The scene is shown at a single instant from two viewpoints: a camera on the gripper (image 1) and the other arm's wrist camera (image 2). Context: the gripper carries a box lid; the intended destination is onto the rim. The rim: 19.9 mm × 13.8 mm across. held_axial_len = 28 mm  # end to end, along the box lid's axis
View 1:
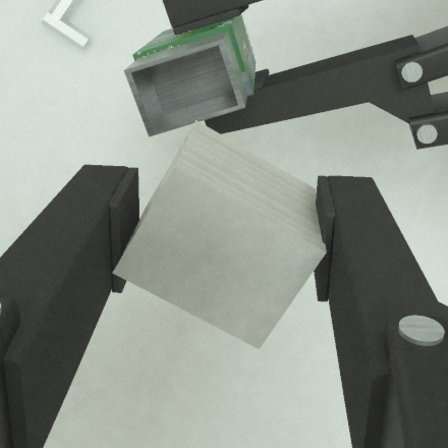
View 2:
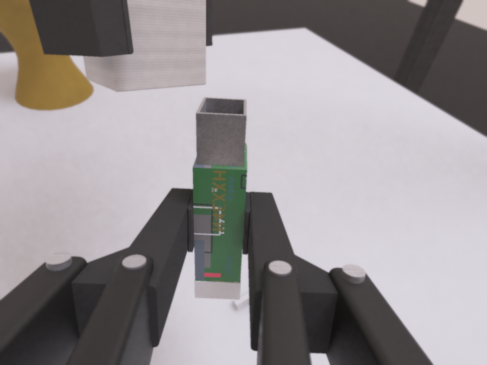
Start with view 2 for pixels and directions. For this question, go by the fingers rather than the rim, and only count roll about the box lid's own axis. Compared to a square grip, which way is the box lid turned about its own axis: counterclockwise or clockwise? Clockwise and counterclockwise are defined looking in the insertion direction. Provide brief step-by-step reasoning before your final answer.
Across its leading end, its midline runs from (100, 85) to (186, 79)
Square in the fingers, that would run from (115, 89) to (171, 77)
So it's rolled about 28° clockwise
Final answer: Clockwise
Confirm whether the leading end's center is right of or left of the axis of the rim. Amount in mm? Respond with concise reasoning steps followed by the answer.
Leading end at (147, 82), rim at (223, 105)
Gap along the axis ≈ 6.0 mm
Pushed straight on, it lands at (149, 103)
Its miss has a component of 74.4 px left
Scale that way ≈ 3.45 px/mm
Offset = 74.4 / 3.45 = 21.6 mm
Final answer: Left, 21.6 mm
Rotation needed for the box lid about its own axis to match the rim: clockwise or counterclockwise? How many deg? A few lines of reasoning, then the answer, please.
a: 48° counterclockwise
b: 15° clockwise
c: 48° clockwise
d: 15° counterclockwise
Across its leading end, its midline runs from (100, 85) to (186, 79)
Matched to the rim, that would run from (132, 90) to (158, 76)
So it's rolled about 48° clockwise
Final answer: a
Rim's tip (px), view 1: (185, 89)
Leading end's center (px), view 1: (230, 196)
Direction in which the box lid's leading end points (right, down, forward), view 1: [0.02, -0.31, 0.95]
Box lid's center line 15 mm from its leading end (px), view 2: (142, 23)
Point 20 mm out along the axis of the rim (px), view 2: (225, 31)
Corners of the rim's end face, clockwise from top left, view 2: (204, 97), (246, 99), (246, 115), (195, 113)
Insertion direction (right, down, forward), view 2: [-0.05, 0.89, 0.45]
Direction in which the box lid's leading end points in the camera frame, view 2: [-0.05, 0.90, 0.44]
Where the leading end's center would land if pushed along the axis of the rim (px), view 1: (232, 186)
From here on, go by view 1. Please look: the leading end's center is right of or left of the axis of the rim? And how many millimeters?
Right, 14.1 mm
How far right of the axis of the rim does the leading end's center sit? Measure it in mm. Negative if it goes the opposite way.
14.1
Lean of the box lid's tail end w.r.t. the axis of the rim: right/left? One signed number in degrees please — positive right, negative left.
-1
